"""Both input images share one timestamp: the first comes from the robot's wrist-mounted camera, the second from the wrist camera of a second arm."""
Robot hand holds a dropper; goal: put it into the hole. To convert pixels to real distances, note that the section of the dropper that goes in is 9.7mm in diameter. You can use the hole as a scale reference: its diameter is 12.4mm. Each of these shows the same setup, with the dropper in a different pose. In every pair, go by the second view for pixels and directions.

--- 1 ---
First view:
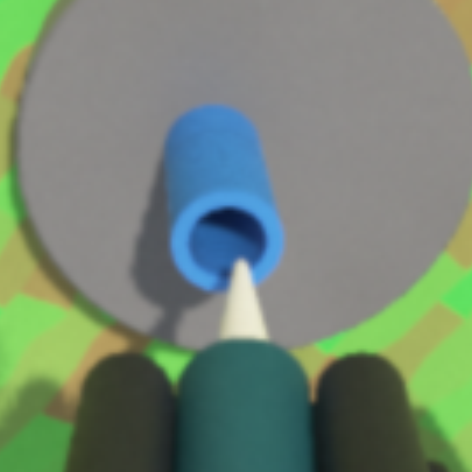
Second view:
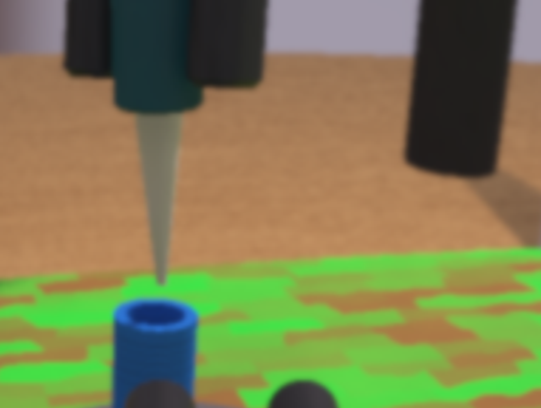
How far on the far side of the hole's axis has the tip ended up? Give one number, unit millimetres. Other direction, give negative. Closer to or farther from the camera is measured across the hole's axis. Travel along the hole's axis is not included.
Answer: -1
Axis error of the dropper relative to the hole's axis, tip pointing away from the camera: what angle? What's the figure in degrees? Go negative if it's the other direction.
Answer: -2
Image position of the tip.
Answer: [161, 285]

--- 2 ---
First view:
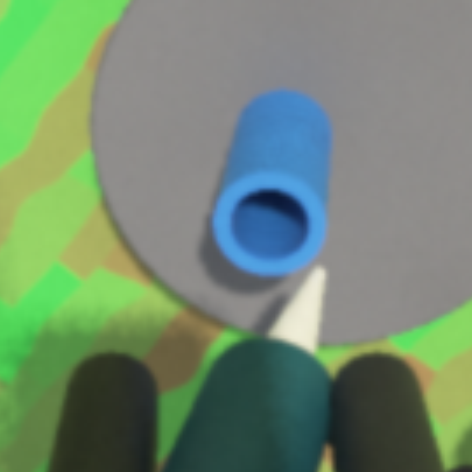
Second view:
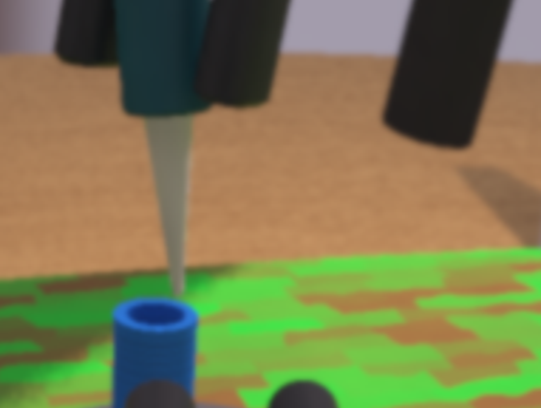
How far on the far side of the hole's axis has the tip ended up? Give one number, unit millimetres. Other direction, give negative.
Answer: -8
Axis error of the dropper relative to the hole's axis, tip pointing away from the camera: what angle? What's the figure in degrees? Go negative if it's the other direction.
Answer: -5
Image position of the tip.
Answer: [178, 295]
